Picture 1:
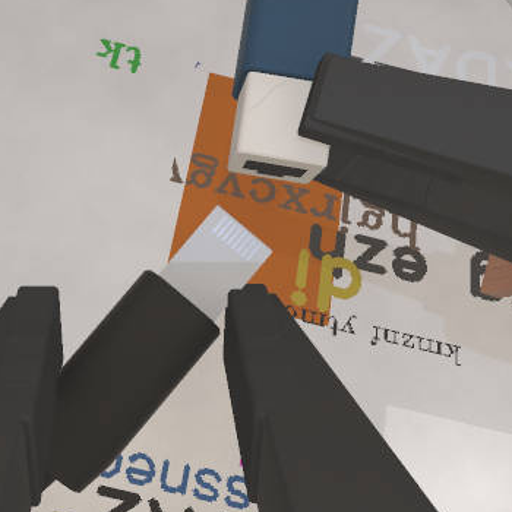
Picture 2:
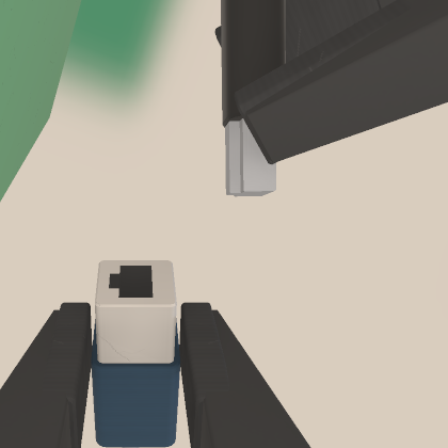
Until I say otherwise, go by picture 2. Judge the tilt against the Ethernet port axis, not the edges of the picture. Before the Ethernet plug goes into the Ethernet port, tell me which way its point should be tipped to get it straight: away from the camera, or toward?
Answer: Away
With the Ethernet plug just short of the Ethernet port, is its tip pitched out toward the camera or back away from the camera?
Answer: Out toward the camera
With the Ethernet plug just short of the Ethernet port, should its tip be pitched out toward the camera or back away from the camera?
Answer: Back away from the camera
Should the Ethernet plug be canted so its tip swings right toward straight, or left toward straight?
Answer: Left
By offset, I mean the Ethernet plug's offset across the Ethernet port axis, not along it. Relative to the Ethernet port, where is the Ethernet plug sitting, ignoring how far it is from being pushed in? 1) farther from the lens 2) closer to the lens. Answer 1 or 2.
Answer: 1
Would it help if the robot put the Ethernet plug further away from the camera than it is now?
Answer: No
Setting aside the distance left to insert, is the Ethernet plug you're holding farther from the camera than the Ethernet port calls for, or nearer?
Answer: Farther
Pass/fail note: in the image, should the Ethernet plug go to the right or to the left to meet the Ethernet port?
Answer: To the left
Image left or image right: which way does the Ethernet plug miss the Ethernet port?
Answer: Image right
